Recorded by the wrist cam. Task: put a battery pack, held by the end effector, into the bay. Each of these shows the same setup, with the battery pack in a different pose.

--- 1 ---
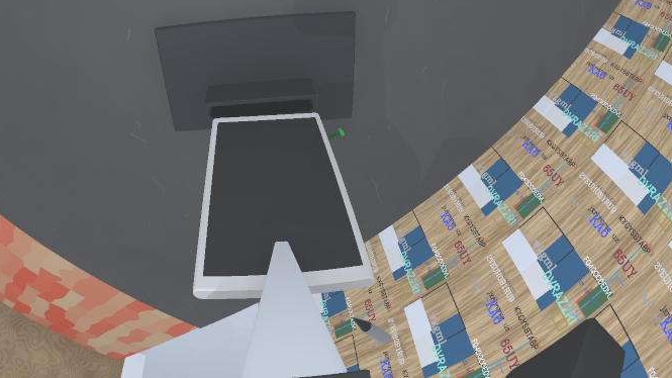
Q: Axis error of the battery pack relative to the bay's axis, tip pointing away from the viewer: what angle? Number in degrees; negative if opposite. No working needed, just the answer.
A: -1.5

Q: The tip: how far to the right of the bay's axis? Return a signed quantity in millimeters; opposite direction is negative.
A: +1.9

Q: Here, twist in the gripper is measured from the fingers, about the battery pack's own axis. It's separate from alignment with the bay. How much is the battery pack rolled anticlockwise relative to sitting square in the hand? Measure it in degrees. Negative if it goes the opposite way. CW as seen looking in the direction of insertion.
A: -0.9

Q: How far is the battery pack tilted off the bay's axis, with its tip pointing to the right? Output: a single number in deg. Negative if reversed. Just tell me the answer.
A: -0.7

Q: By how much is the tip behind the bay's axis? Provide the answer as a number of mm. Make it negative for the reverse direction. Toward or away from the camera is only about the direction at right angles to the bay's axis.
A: +2.1

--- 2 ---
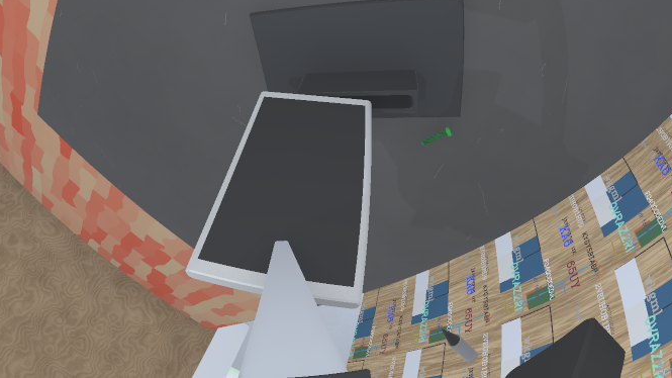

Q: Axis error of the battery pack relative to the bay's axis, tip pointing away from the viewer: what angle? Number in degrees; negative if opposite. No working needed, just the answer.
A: -4.2

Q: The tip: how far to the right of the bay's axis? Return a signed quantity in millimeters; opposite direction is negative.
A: -20.2

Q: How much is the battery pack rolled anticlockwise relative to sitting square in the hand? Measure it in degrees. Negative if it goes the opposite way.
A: +0.2

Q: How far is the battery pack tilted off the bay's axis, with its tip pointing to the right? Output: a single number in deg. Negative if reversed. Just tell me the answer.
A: -6.1

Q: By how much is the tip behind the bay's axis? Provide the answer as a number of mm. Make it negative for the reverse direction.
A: +3.0

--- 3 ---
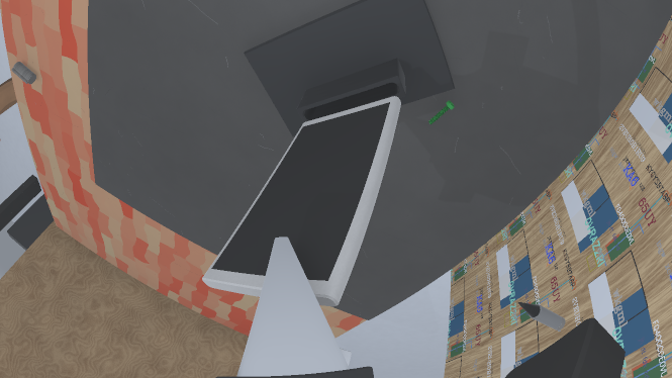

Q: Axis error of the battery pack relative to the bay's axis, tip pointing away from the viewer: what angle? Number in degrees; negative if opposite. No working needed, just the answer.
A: -4.1

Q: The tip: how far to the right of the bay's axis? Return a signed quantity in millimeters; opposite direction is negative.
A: +1.3

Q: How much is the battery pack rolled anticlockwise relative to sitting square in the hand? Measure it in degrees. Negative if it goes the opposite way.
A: +31.4

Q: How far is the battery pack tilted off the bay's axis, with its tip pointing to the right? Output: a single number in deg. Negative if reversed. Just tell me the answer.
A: +6.6

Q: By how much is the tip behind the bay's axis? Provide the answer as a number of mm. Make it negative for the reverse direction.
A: -4.9

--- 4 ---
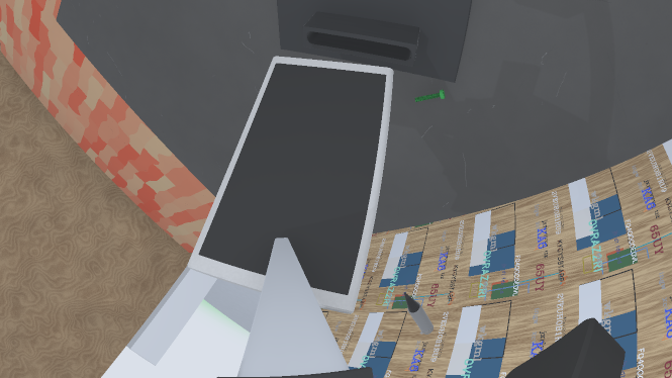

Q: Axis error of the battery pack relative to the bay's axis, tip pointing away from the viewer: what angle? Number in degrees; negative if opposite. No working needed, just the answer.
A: -10.1

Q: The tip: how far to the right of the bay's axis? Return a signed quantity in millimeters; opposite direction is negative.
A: -6.2

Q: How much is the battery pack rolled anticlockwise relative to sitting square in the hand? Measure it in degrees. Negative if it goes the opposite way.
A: +1.3

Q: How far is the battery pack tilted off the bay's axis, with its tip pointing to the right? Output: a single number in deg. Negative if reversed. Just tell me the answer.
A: -12.1

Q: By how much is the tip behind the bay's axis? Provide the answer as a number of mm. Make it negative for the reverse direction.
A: -2.2

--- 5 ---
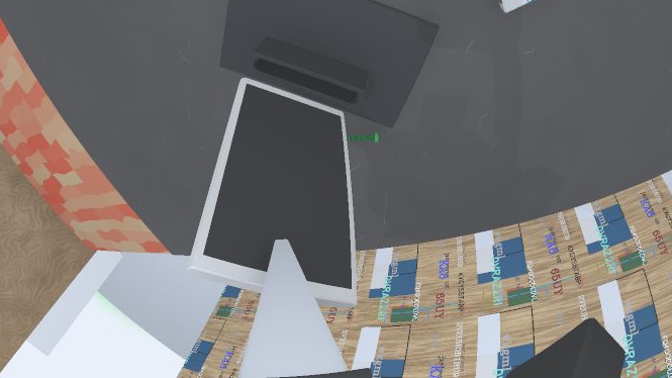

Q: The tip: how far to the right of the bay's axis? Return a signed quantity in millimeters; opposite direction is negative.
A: -1.6

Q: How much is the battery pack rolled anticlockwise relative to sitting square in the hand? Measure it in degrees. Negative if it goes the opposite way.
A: -22.3

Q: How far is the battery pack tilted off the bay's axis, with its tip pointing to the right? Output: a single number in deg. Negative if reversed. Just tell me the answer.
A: -13.9

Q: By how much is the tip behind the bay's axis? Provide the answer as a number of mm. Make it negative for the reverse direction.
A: +6.6

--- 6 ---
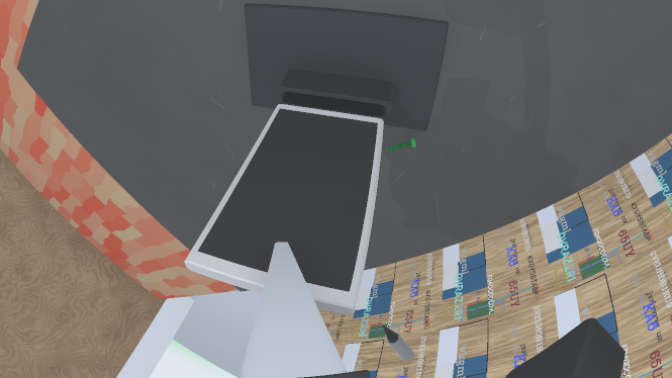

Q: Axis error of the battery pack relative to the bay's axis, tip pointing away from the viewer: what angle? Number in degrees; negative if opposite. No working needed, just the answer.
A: 0.0

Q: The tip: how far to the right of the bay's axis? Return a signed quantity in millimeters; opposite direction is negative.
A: 0.0

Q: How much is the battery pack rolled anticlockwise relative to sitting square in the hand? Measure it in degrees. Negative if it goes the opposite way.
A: 0.0

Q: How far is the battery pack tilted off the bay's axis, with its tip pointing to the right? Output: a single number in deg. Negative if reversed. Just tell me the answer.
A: 0.0

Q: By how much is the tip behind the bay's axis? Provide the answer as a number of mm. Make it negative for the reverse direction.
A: 0.0

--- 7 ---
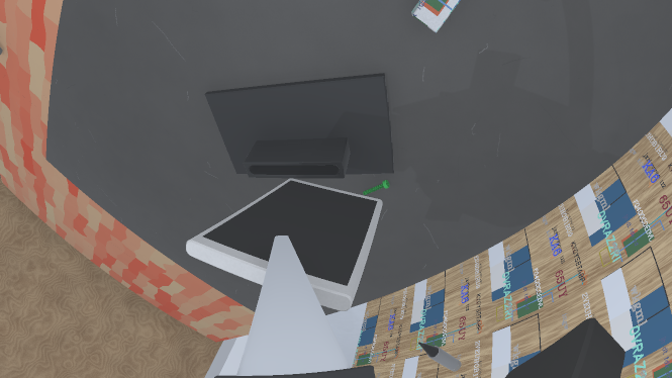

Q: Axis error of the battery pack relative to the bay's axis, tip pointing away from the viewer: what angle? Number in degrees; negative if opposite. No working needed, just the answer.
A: +27.9

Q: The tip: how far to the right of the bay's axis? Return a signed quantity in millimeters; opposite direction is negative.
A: +27.4

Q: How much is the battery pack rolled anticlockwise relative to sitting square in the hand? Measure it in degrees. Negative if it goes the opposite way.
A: +1.7

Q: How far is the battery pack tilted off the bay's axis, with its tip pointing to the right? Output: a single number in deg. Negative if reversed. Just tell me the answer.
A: +10.5

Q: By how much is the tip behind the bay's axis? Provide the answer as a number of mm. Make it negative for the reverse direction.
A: -4.2

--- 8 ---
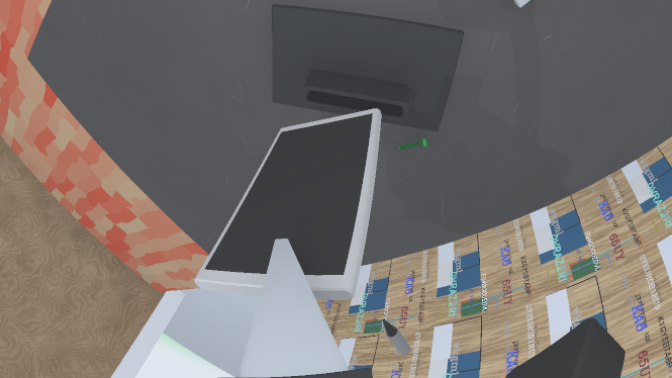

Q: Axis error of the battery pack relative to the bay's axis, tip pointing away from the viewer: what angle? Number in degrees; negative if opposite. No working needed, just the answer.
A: +2.2

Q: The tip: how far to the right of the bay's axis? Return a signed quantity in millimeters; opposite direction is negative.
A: -11.1

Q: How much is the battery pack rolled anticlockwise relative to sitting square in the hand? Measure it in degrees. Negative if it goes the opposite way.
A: +22.8

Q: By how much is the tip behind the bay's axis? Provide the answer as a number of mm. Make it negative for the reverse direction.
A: +0.8
